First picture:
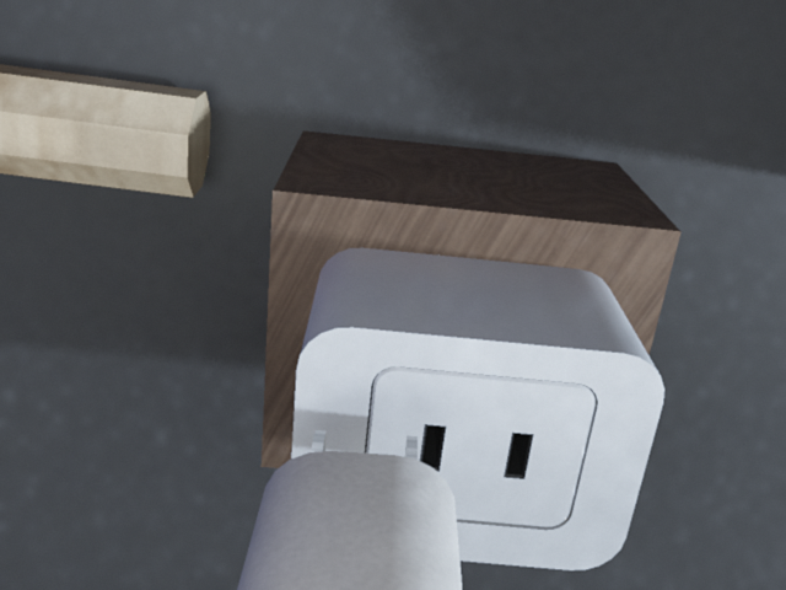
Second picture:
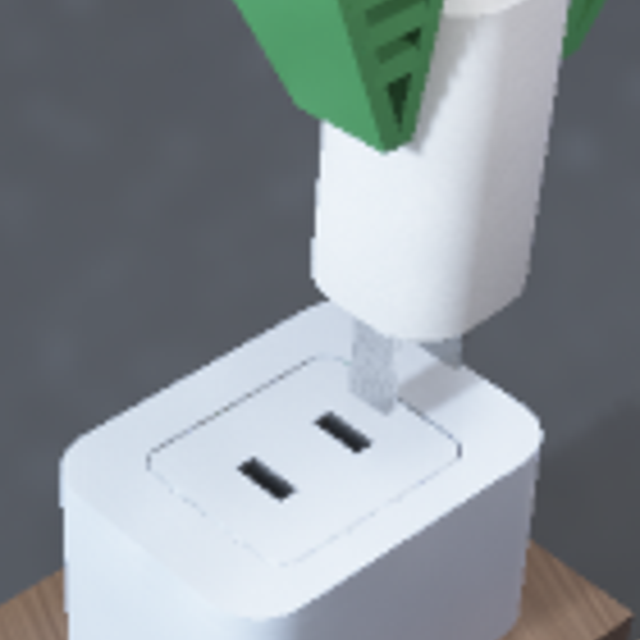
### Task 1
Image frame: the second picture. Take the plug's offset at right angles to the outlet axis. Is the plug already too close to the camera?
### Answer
No
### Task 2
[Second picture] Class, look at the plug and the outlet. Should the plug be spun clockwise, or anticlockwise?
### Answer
clockwise
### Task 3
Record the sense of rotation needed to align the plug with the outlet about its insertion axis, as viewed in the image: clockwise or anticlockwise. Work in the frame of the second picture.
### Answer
clockwise
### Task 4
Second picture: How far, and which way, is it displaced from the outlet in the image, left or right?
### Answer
11.7 mm right
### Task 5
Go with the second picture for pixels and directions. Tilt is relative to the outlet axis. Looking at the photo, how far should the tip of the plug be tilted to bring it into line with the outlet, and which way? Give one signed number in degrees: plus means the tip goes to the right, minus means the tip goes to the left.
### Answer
1.5°
